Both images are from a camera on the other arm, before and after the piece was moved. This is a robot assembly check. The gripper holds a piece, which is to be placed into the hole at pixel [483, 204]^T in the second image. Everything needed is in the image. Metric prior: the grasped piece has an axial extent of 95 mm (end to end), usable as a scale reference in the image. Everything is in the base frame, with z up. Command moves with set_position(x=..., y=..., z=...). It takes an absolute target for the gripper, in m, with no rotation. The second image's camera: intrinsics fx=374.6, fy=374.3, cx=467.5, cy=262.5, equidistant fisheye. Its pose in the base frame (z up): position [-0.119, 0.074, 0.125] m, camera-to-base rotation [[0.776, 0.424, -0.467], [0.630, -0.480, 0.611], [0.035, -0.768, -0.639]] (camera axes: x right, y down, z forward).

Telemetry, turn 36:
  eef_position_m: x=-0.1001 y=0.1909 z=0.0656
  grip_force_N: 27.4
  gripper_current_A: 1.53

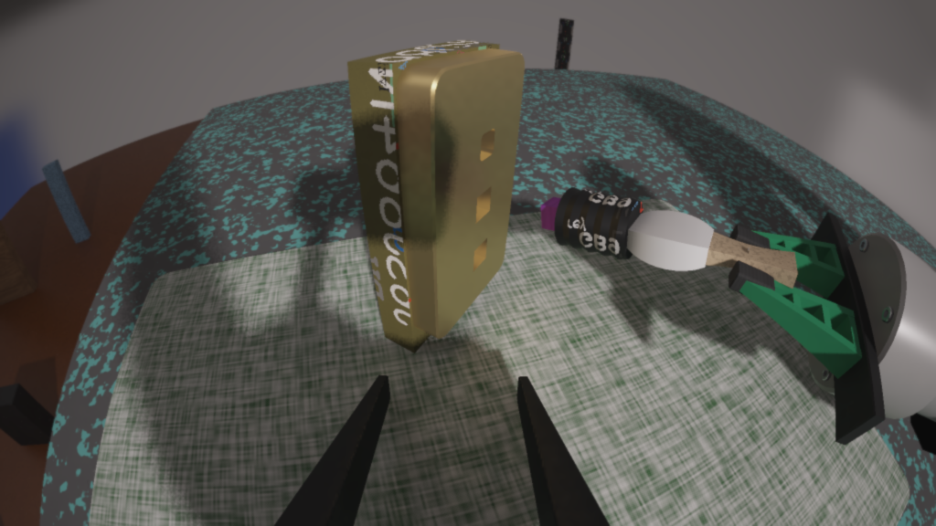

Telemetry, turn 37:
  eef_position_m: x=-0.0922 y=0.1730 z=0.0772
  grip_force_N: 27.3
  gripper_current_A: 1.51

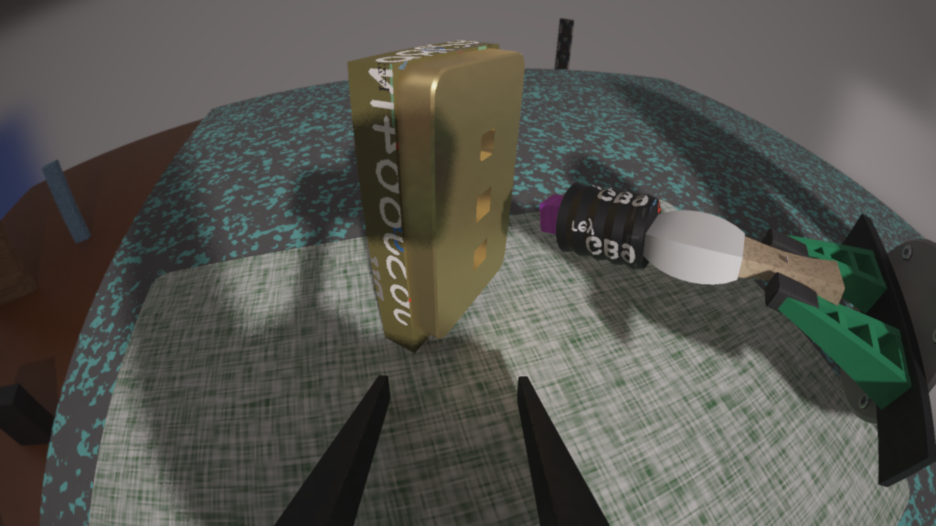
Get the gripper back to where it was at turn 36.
set_position(x=-0.1001, y=0.1909, z=0.0656)
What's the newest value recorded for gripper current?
1.51 A
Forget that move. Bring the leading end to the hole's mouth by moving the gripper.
set_position(x=-0.1131, y=0.1659, z=0.0746)
